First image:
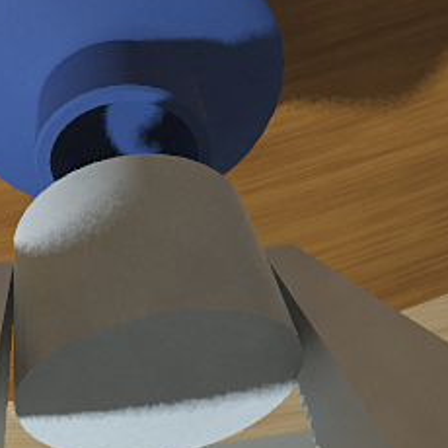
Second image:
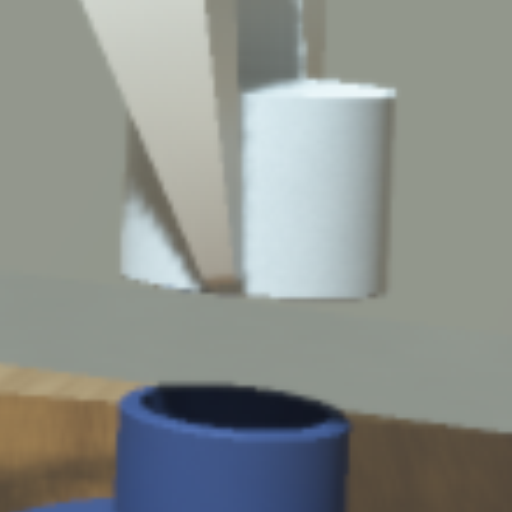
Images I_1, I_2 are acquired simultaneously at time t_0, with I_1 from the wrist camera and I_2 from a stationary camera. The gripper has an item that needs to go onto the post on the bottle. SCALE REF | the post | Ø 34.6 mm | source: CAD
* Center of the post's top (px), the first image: [124, 162]
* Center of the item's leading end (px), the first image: [132, 246]

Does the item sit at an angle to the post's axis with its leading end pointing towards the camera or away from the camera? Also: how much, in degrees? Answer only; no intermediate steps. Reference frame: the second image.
Towards, 5°

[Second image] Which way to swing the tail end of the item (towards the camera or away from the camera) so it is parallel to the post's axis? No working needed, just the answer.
Towards

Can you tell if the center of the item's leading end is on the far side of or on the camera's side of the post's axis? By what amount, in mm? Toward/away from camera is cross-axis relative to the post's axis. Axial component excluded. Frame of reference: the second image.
Camera's side, 0.3 mm
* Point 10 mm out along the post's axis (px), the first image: [128, 198]
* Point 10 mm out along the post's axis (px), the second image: [237, 344]
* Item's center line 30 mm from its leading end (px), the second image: [261, 85]
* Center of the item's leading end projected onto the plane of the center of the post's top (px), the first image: [124, 170]

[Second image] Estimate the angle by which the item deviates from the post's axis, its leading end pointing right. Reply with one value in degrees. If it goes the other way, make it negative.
1
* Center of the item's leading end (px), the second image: [253, 282]
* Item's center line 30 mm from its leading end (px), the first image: [162, 398]
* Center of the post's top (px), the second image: [234, 408]

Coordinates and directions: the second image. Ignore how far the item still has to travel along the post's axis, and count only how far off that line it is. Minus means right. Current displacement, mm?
-1.8 mm
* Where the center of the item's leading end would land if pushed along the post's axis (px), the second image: [246, 410]
